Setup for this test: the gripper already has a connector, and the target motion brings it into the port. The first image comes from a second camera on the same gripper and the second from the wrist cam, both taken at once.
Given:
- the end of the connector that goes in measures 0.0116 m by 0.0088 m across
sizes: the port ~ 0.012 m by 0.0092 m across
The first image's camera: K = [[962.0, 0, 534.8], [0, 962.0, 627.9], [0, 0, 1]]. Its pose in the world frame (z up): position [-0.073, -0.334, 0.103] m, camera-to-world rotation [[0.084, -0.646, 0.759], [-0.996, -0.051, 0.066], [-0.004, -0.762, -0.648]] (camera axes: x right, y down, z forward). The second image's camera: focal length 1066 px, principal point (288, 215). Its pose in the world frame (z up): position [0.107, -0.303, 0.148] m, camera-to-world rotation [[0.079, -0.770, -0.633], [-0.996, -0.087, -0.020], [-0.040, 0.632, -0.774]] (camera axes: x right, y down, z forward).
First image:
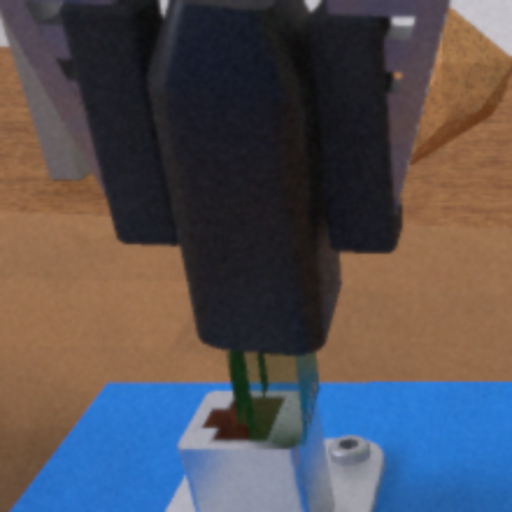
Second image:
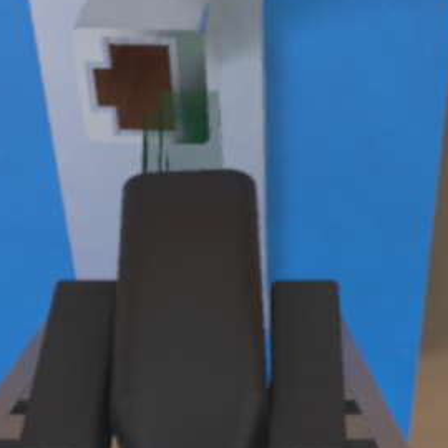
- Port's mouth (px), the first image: (250, 418)
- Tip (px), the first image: (286, 416)
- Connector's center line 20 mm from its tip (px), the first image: (268, 270)
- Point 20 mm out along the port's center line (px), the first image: (216, 265)
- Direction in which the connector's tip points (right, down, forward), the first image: [-0.10, 0.64, 0.76]
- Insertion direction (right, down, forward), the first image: [0.00, 0.76, 0.65]
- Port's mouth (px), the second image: (143, 88)
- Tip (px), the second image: (193, 126)
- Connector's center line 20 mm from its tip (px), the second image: (193, 259)
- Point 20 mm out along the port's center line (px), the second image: (114, 193)
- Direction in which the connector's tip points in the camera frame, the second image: [-0.06, -0.75, 0.66]
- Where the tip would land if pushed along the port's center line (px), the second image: (195, 115)
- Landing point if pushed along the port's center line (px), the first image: (289, 432)
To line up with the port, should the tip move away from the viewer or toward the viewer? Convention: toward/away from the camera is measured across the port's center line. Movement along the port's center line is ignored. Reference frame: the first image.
Away
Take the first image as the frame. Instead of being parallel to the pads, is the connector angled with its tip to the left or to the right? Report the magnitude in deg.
3.5° left
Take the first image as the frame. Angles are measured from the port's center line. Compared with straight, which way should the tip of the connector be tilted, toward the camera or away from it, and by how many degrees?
Toward the camera, 11.0°
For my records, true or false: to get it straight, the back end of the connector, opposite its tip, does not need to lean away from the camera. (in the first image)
False
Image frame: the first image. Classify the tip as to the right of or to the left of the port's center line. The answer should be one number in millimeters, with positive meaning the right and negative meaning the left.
+4.5
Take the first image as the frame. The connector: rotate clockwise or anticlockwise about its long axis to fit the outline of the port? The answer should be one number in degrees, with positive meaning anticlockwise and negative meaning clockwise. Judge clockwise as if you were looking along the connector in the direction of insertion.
0.0
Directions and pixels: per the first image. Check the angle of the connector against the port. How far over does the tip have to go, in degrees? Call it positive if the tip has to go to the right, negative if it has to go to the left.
+2.6°
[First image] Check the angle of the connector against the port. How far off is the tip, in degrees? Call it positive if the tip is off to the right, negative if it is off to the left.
-2.6°
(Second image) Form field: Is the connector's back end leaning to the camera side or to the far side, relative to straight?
The back end leans 7.9° to the far side.
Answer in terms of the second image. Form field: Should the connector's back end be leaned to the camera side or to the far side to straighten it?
The back end should be leaned 7.9° to the camera side.
